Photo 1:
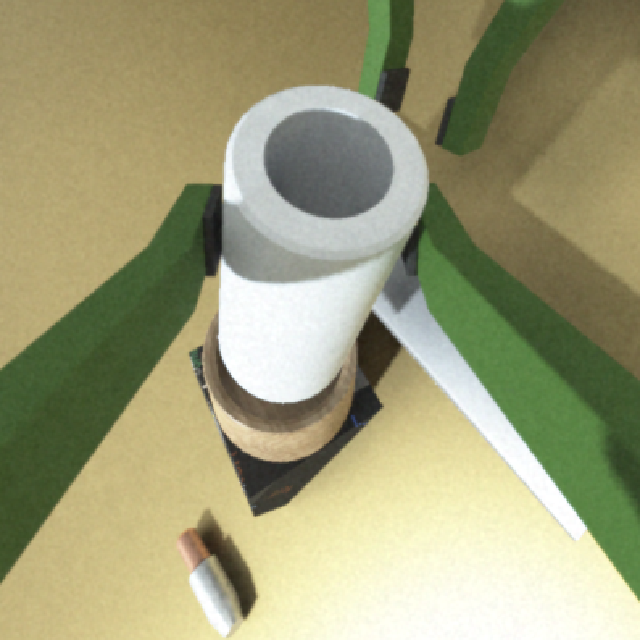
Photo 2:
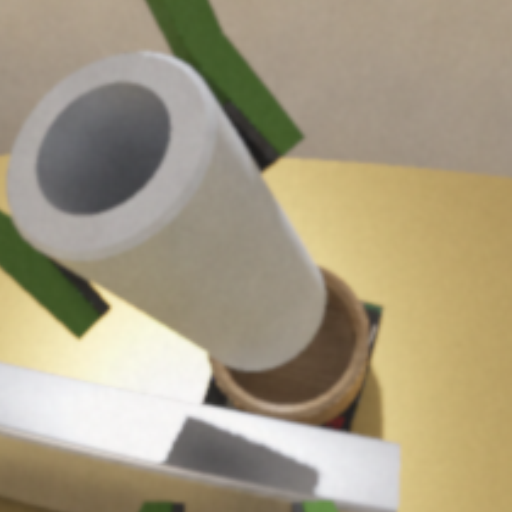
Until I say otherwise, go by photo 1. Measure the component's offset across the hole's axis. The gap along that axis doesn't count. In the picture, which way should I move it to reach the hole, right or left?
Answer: left

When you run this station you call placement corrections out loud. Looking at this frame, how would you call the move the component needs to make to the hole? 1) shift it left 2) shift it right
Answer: 1

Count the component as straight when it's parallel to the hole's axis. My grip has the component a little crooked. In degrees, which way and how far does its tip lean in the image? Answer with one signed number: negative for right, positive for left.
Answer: 7°

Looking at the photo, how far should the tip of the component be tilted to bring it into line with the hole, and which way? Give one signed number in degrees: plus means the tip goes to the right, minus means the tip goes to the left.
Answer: 7°

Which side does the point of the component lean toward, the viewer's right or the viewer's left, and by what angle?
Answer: The viewer's left, 7°

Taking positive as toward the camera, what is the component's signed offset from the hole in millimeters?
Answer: +7 mm

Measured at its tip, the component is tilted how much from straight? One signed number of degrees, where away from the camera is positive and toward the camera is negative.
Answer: +6°

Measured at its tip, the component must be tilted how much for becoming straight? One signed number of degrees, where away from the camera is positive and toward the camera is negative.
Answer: -6°

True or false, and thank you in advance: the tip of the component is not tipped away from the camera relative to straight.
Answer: False
